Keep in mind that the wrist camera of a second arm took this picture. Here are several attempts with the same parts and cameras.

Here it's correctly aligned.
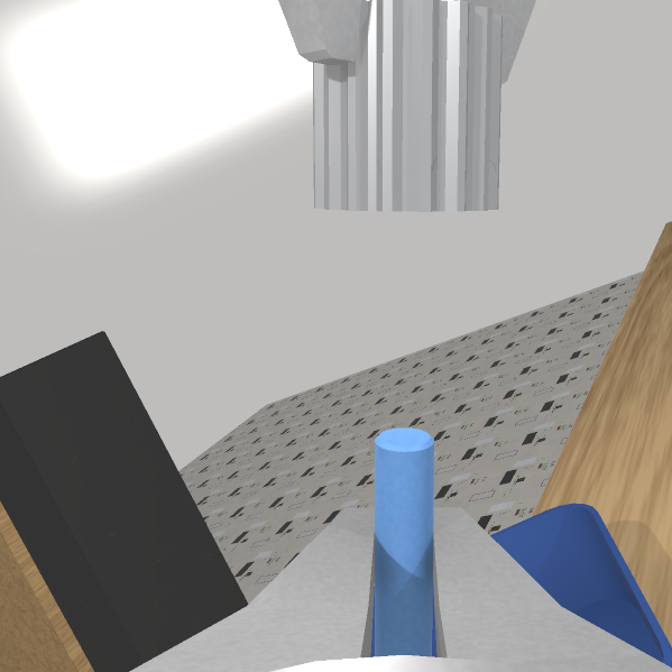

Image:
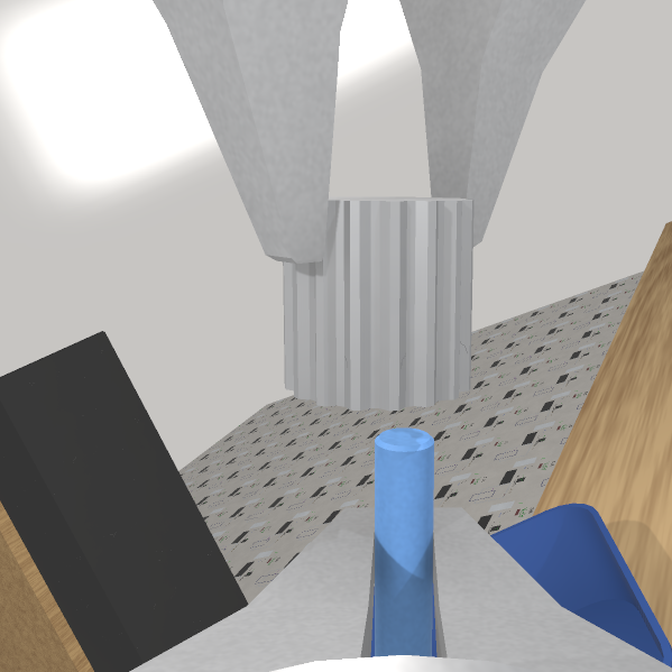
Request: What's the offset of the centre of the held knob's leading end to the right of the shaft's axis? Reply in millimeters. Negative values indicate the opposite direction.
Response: -3
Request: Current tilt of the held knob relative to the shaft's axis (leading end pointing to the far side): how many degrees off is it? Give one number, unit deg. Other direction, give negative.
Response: 0
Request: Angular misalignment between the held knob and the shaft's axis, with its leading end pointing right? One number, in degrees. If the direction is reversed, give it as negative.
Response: 0
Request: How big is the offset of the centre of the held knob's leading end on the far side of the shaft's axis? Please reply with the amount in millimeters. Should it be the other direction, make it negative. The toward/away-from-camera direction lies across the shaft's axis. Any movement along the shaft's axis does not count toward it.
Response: -3

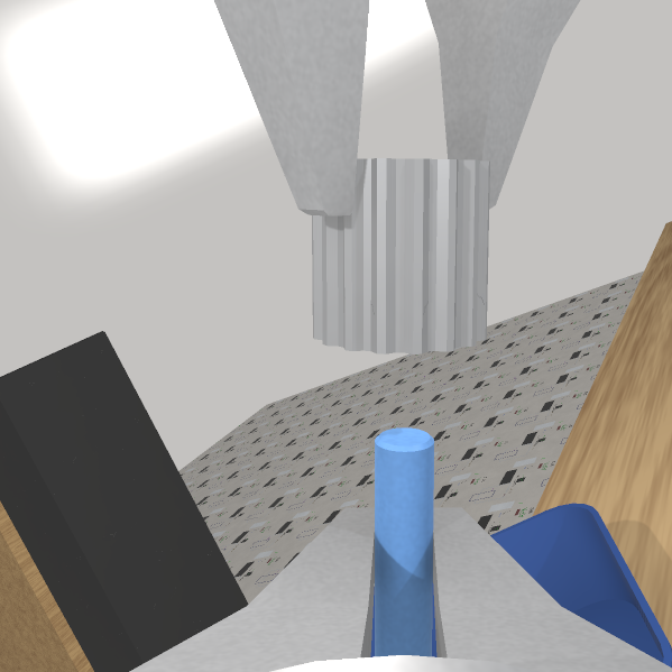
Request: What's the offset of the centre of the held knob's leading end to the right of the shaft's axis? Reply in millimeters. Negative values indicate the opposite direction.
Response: -1
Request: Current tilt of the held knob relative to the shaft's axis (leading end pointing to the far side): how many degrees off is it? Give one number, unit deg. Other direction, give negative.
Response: 0
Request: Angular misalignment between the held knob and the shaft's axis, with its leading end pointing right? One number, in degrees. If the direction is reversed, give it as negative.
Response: 0
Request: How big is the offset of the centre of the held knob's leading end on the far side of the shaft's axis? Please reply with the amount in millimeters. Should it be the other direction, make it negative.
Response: 3

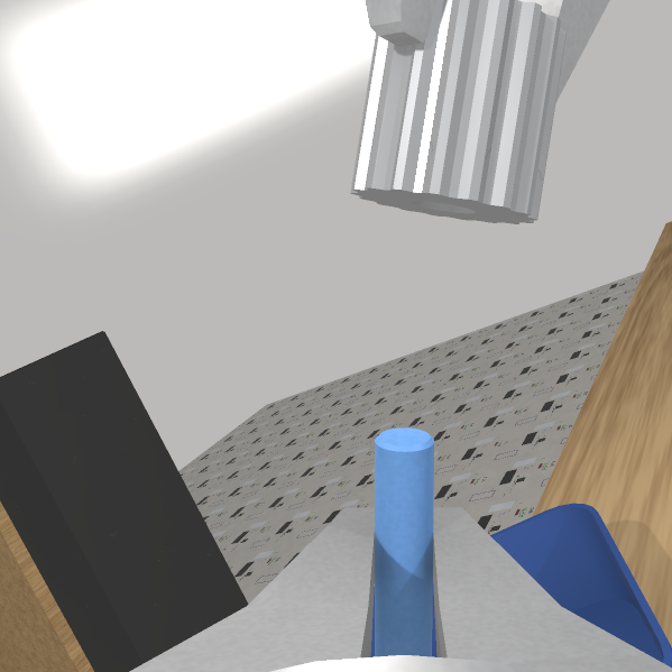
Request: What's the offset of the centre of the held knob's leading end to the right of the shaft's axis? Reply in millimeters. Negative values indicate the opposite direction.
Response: 4
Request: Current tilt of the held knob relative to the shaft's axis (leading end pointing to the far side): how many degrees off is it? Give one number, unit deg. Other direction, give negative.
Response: -8
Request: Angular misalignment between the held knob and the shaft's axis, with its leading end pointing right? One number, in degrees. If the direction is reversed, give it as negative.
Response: -8
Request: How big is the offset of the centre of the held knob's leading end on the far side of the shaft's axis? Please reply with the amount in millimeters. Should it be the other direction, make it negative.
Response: -2

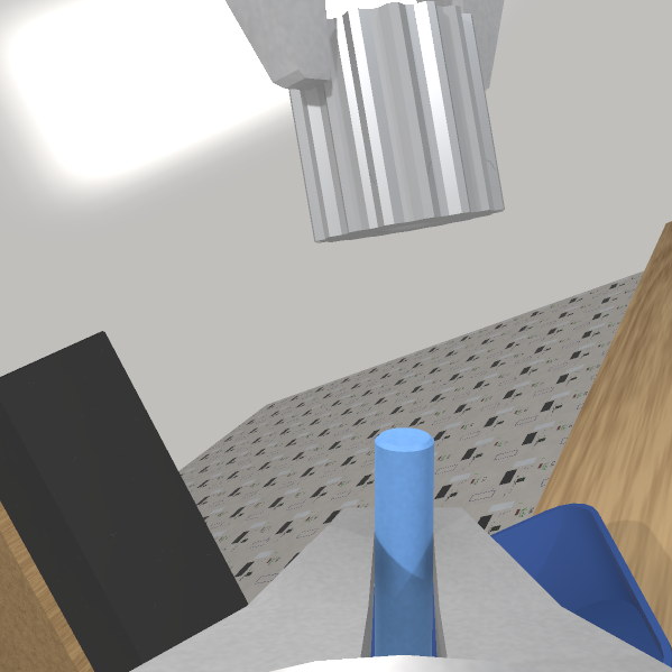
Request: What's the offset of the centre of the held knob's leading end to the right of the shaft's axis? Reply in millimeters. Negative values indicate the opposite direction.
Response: 0
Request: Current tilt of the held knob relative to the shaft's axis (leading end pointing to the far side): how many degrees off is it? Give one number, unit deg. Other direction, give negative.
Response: -6
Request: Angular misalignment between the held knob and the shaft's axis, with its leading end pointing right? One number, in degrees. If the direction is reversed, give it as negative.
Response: 10
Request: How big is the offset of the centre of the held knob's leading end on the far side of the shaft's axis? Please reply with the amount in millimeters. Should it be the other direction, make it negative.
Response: -4

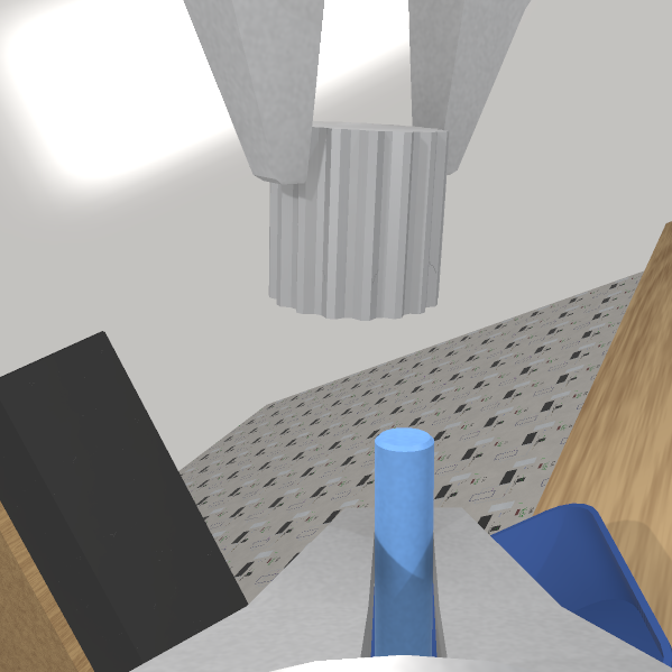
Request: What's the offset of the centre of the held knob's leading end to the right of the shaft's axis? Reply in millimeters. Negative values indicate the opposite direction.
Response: -7
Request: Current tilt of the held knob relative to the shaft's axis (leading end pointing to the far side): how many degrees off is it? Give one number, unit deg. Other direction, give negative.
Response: 7
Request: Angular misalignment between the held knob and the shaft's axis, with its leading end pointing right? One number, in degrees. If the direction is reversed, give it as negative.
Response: -3
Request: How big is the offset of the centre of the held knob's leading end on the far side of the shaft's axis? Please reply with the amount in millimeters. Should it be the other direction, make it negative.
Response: 7

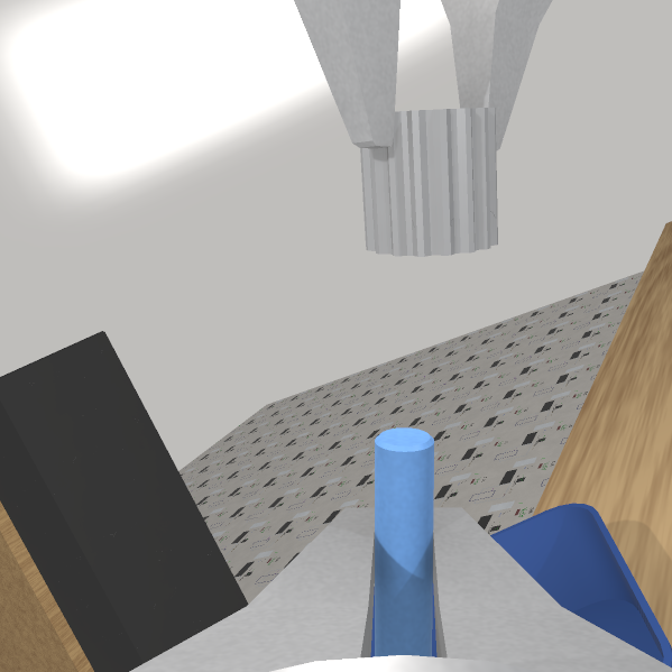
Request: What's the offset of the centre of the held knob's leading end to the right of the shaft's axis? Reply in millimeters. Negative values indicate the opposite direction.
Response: 4
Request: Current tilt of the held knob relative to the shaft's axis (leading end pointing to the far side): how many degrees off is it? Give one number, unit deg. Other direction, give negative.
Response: 5
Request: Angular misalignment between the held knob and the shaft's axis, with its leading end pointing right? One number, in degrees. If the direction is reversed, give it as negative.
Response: 3
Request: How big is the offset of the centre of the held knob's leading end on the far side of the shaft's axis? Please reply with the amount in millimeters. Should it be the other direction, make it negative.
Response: 33

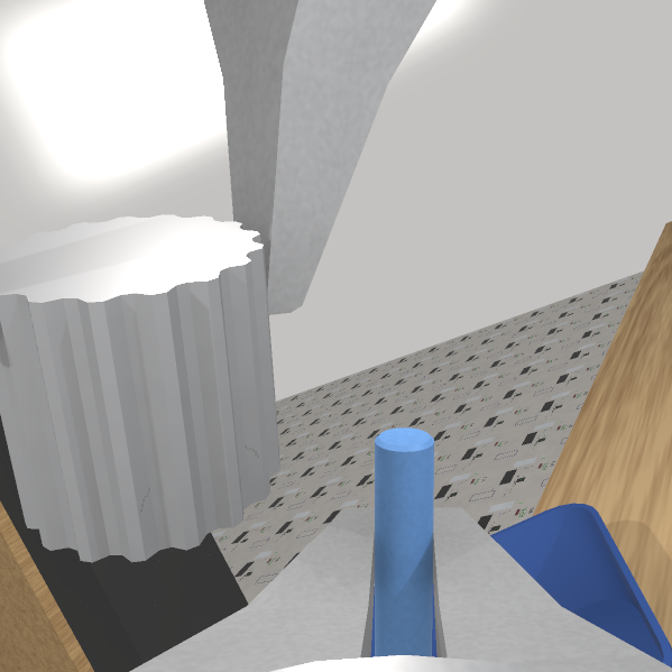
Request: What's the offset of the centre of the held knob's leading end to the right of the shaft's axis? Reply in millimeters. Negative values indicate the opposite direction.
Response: -26
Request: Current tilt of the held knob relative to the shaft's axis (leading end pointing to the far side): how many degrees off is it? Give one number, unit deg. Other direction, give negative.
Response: 13
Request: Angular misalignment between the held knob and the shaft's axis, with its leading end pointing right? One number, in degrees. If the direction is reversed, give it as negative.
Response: 3
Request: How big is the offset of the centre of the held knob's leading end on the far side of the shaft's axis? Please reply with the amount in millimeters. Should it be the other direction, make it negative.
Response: -20
